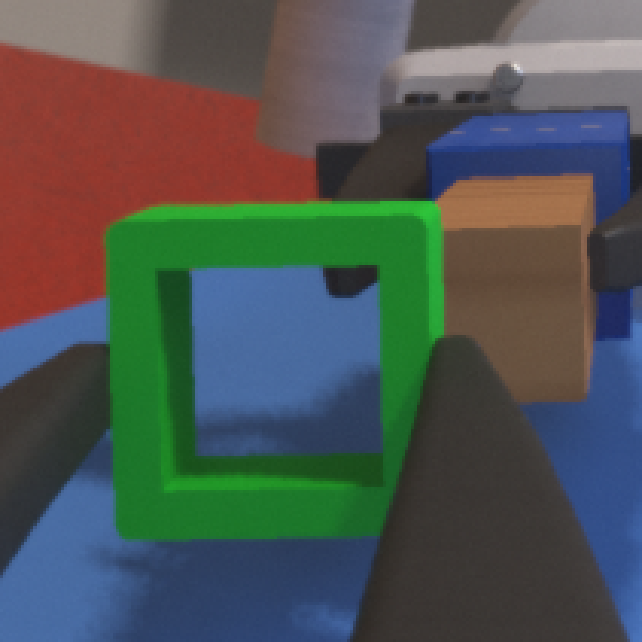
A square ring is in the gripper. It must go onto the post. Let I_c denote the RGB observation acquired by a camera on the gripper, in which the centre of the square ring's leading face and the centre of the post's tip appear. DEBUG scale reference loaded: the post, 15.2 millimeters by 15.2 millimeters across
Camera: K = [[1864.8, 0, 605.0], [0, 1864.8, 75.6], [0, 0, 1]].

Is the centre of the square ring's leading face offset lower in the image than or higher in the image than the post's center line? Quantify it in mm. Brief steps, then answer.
Leading end at [296, 352], post at [495, 315]
Gap along the axis ≈ 11.9 mm
Pushed straight on, it lands at [321, 326]
Its miss has a component of 11.4 px down in the image
Scale that way ≈ 11.56 px/mm
Offset = 11.4 / 11.56 = 1.0 mm
Final answer: Lower, 1.0 mm
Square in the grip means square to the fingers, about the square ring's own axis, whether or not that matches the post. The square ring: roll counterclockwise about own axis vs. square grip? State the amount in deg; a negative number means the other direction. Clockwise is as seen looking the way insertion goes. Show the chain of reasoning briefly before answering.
Across its leading end, its midline runs from [292, 203] to [300, 500]
Square in the fingers, that would run from [292, 203] to [300, 500]
So it's rolled about 0°
Final answer: 0
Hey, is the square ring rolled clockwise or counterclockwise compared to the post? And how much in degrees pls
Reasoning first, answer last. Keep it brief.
Across its leading end, its midline runs from [292, 203] to [300, 500]
Matched to the post, that would run from [290, 203] to [302, 500]
So it's rolled about 1° clockwise
Final answer: Clockwise, 1 degree
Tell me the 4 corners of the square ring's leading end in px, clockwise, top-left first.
[142, 206], [441, 199], [449, 497], [152, 502]
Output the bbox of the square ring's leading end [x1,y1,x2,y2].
[142, 199, 449, 502]
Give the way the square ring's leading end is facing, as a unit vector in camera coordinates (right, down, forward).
[0.02, -0.03, 1.00]
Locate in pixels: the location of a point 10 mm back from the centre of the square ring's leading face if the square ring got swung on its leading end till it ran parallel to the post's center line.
[271, 376]
